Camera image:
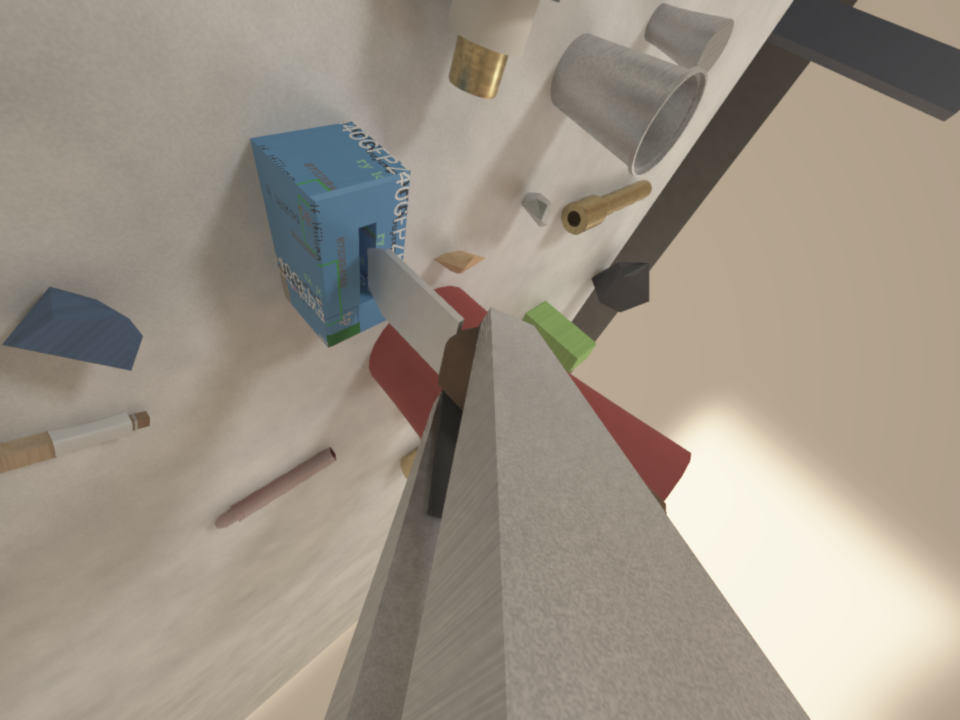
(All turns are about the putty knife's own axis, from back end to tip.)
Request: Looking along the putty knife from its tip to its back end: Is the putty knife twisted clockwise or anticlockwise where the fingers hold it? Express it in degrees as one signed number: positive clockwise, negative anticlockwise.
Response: 21

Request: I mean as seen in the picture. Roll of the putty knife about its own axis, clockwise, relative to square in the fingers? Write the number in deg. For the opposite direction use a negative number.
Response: -21

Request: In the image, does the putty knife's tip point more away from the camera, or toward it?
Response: Away

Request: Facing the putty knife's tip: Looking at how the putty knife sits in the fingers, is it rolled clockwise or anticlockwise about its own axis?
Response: Clockwise
